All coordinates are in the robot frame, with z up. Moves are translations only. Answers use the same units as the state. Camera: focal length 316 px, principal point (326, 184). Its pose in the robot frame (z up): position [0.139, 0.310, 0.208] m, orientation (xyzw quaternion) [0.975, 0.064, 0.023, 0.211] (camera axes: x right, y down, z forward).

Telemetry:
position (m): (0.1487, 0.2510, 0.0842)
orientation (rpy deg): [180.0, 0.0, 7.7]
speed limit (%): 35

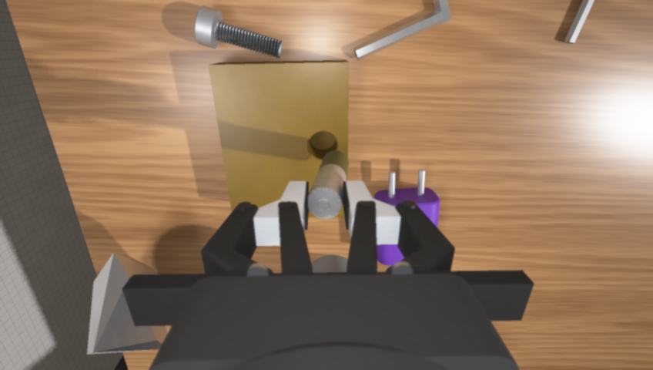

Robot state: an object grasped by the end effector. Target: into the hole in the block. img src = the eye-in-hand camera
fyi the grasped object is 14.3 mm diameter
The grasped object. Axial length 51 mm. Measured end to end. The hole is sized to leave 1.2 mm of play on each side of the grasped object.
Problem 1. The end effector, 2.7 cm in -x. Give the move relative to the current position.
(-0.0270, 0.0000, 0.0000)

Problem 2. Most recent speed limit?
35%

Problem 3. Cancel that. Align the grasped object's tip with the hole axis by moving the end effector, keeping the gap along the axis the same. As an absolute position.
(0.1411, 0.2553, 0.0842)
